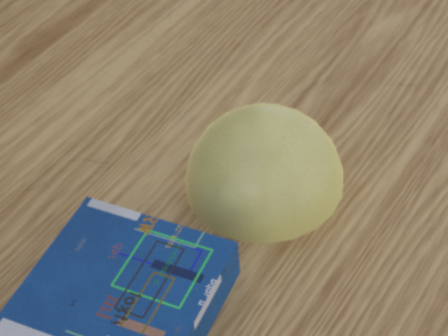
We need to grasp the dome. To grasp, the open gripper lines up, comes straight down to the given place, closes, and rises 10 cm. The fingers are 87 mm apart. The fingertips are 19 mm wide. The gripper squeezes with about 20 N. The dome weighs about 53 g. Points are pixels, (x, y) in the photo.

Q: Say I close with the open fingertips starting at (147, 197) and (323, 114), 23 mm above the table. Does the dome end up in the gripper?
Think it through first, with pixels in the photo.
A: Way in: clear.
The fingers overlap it by 12 mm from their tips.
They meet a corner or a slope.
That's too steep for friction to hold.
Answer: No
